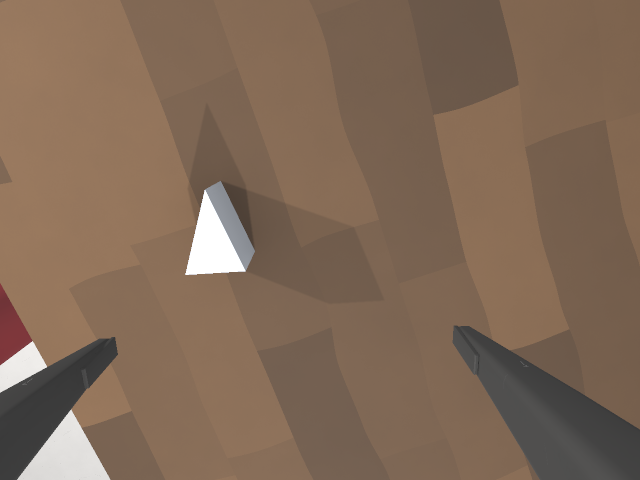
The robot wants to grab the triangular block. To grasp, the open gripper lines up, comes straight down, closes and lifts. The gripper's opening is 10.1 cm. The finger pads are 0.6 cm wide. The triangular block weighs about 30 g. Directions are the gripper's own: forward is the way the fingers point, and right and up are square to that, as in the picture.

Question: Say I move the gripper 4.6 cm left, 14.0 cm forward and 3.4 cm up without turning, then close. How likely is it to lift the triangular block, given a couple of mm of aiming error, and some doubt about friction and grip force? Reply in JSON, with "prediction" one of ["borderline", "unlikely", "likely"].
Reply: {"prediction": "borderline"}

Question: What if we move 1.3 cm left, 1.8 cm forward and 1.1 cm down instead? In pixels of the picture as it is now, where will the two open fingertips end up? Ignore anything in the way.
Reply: (107, 352) and (398, 342)

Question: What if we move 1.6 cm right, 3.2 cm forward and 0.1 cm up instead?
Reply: (196, 298) and (466, 289)

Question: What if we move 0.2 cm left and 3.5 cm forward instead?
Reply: (153, 300) and (418, 291)

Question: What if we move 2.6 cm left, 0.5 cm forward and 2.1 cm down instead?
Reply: (53, 398) and (365, 387)
